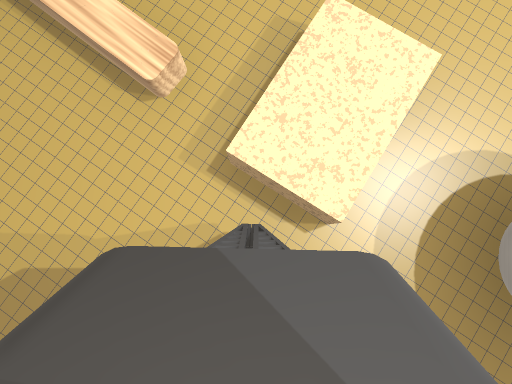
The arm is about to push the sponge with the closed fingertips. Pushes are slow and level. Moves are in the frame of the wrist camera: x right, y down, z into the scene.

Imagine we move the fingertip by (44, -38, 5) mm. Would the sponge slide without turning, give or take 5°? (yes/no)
no
